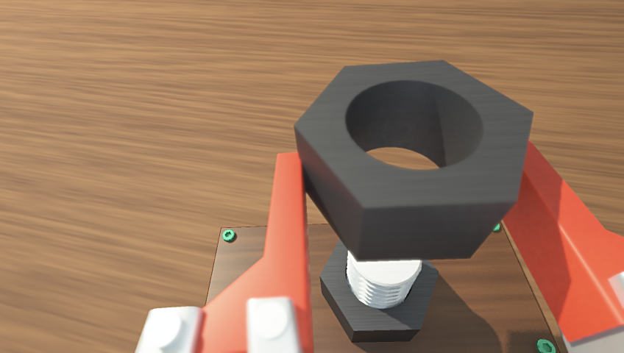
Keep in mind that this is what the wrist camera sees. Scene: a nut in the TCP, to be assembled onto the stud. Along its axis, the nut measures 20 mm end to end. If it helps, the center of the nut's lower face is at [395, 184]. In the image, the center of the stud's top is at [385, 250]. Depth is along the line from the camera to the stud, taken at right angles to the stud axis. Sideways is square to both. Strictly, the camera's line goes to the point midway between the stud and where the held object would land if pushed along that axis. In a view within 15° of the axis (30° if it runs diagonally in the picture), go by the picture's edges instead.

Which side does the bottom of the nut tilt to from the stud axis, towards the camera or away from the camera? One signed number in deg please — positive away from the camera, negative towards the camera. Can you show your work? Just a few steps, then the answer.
If it were straight, the nut would be seen about 39° from end-on
It's seen about 38° from end-on
Its upper end leans 39 - 38 = 1° towards the camera, so its bottom points away from the camera
So: 1
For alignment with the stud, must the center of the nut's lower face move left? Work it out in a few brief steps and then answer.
Bottom at [395, 184], stud at [385, 250]
Gap along the axis ≈ 33.2 mm
Pushed straight on, it lands at [379, 246]
Its miss has a component of 6.3 px left
Scale that way ≈ 3.22 px/mm
Offset = 6.3 / 3.22 = 2.0 mm
So: no
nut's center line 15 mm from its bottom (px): [406, 139]
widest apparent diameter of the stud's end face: 71 px
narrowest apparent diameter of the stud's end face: 61 px
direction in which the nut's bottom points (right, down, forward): [0.06, 0.63, 0.78]
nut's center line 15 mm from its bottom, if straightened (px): [406, 139]
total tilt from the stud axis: 0 degrees
